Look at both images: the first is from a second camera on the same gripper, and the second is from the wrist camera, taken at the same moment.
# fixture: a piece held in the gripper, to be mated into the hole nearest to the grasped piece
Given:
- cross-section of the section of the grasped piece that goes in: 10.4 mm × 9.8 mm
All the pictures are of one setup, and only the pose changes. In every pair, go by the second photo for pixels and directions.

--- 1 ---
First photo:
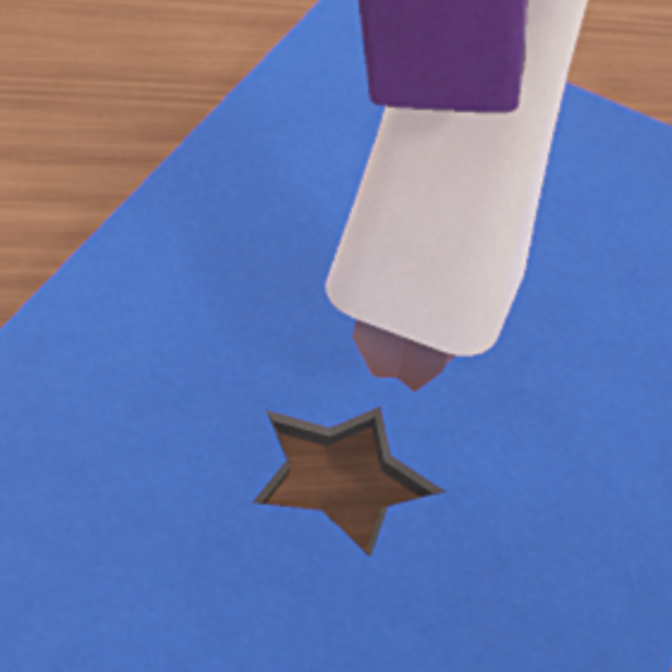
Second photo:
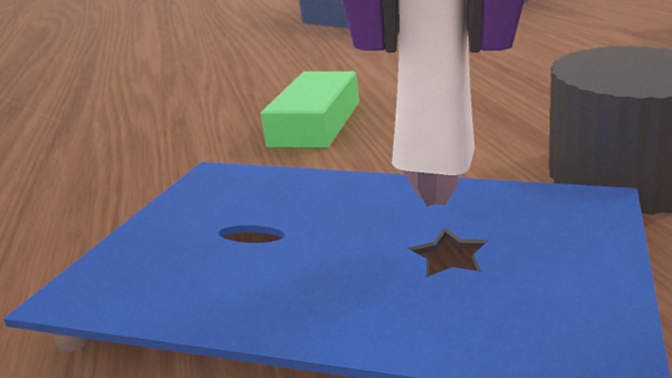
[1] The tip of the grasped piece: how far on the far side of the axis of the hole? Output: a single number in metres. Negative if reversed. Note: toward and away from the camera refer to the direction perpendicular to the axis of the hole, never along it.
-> 0.0018
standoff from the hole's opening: 0.0095 m

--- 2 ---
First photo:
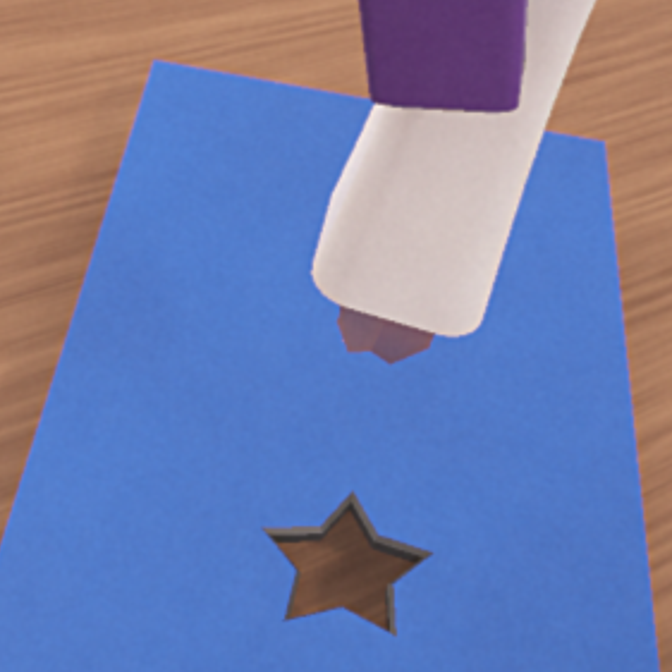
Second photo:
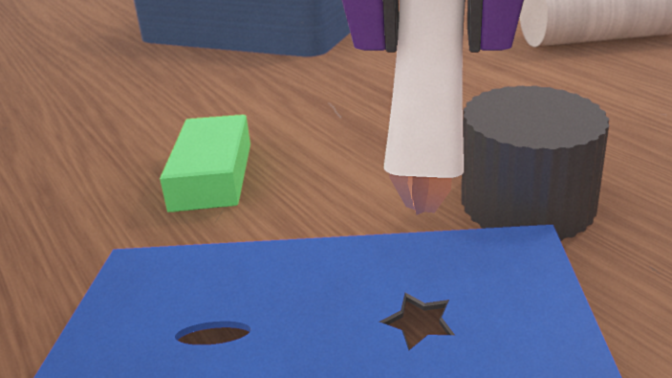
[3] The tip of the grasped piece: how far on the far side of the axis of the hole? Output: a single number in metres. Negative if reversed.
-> -0.0023
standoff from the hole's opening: 0.0266 m

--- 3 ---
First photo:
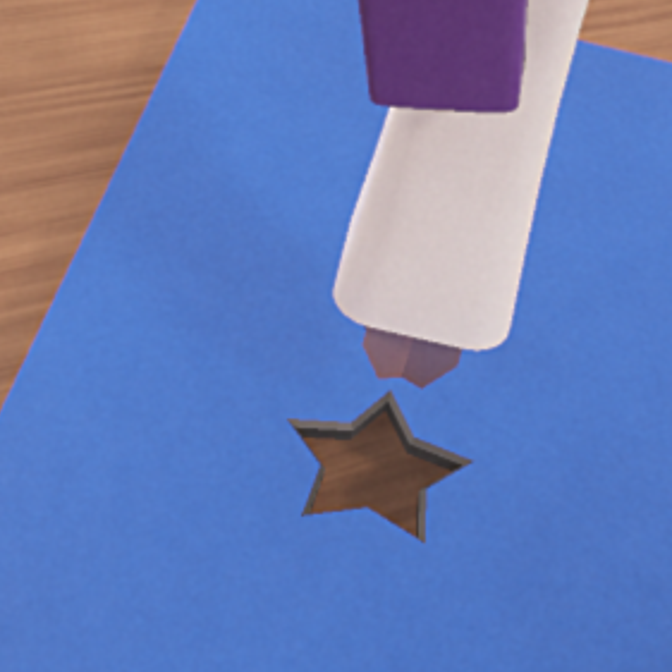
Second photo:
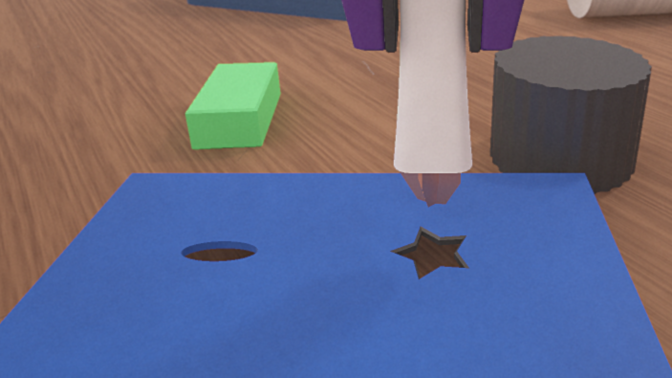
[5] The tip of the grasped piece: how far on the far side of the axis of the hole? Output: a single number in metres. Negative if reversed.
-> 0.0000
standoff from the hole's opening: 0.0109 m
